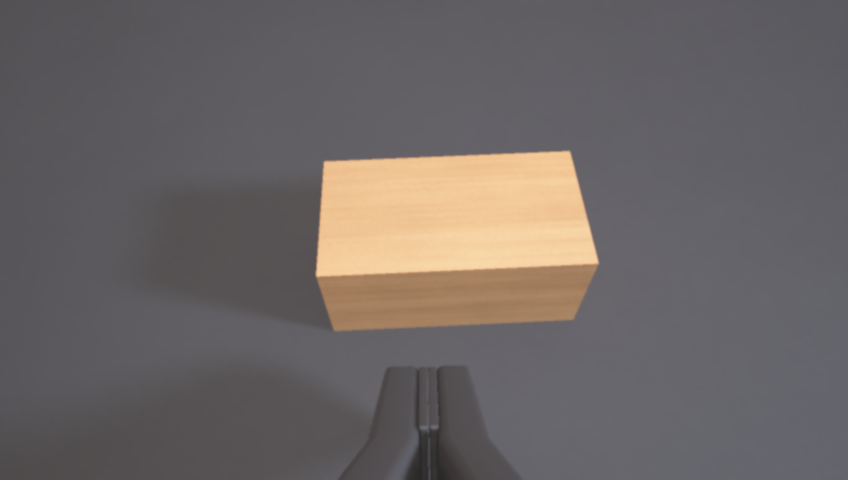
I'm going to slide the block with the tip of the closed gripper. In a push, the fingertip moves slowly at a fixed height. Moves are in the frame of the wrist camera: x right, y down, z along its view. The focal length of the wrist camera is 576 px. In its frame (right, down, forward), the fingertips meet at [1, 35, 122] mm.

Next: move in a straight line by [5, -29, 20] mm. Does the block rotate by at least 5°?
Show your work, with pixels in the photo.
The push goes from [428, 404] to [447, 264].
In the photo, it goes mostly up.
The center of mass is at [450, 242].
The push's line passes through the center of mass.
Pushing up, through the center of mass, slides it with almost no turn.
Answer: No

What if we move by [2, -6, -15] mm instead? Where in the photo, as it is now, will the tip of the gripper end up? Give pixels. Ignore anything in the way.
[440, 396]

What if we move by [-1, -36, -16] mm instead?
[422, 233]
